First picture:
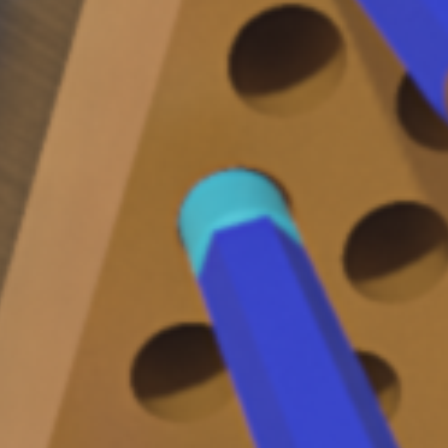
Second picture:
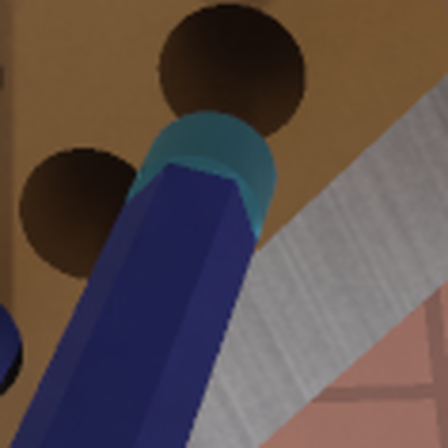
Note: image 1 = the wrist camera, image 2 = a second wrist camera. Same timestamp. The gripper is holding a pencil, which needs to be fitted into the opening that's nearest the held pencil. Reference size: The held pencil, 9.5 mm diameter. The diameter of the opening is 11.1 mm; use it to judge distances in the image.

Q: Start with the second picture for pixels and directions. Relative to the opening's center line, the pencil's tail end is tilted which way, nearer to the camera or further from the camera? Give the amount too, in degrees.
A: further, 1°
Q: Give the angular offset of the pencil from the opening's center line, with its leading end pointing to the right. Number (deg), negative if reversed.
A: -1
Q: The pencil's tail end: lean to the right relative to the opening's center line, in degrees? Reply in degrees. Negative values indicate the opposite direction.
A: 1
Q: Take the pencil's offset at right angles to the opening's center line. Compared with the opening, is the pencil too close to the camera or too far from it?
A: Too far
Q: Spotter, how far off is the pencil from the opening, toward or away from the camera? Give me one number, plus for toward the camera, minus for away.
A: -4.4 mm
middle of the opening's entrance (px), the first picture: (236,221)
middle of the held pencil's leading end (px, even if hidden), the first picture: (230,214)
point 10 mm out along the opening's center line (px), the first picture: (256,269)
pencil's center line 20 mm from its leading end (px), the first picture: (272,316)
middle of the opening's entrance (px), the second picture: (231,74)
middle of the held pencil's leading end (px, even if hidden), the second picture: (213,167)
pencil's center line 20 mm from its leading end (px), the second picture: (166,282)
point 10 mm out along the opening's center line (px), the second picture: (210,120)
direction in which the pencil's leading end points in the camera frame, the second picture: [0.28, -0.35, 0.89]
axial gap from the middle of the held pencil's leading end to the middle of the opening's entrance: 7.4 mm
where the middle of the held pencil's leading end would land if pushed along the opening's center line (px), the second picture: (228,132)
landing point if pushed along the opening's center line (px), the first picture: (216,181)
